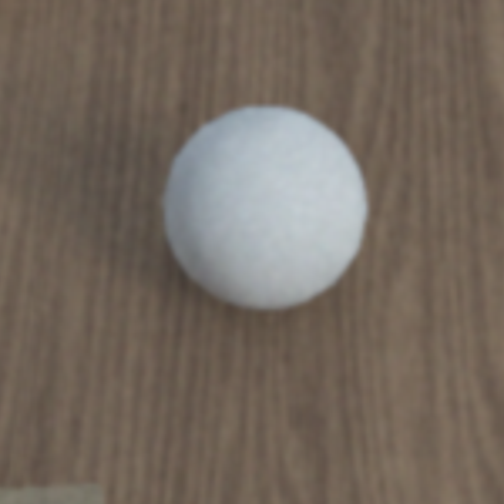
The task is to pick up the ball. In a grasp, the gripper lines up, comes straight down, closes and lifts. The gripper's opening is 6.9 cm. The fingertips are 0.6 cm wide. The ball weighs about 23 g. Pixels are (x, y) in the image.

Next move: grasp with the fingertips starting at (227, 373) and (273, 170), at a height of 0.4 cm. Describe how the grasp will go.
It's held firmly, and lifts cleanly.
